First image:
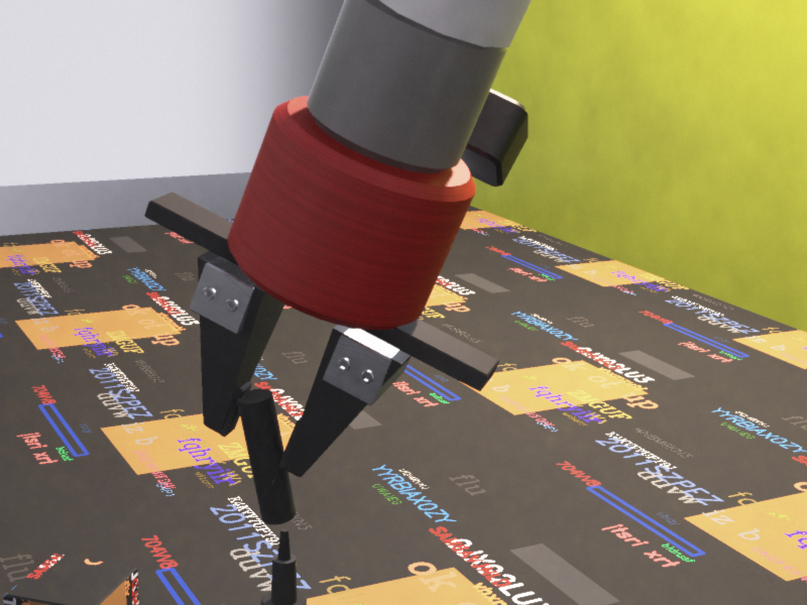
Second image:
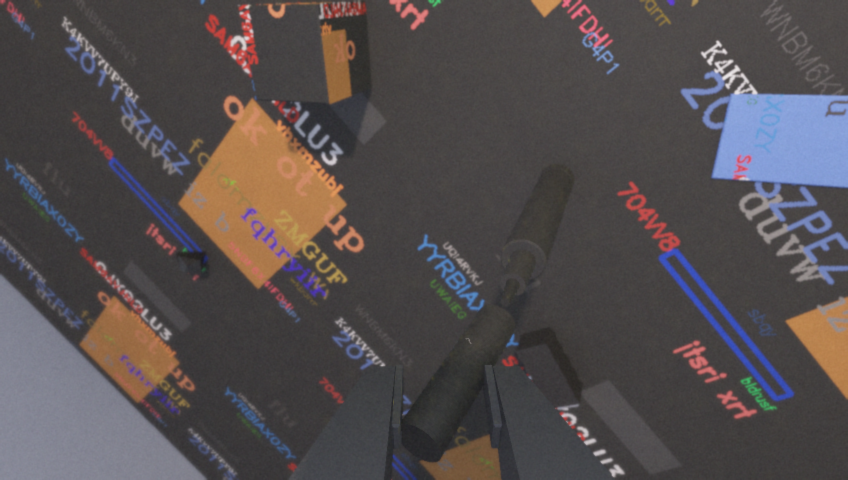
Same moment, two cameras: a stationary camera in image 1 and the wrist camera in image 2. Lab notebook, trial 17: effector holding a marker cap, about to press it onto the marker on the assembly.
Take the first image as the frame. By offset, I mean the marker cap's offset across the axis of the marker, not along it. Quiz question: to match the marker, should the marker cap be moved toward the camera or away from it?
Away from it
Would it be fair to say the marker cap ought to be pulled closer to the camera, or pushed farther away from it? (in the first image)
pushed
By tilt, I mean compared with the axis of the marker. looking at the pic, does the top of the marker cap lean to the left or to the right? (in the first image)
left
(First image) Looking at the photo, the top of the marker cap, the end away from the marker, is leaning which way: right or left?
left
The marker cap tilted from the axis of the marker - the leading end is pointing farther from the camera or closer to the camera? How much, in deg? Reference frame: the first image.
3 deg farther
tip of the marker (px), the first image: (284, 529)
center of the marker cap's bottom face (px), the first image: (279, 516)
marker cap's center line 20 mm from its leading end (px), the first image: (268, 462)
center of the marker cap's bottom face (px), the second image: (496, 320)
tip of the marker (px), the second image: (505, 302)
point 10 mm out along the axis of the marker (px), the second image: (496, 322)
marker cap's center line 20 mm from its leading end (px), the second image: (465, 369)
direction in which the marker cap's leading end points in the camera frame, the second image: [0.50, -0.50, 0.71]
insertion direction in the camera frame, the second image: [0.36, -0.43, 0.83]
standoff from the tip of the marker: 5.8 mm
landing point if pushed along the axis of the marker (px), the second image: (501, 309)
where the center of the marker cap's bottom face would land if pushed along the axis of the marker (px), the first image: (279, 532)
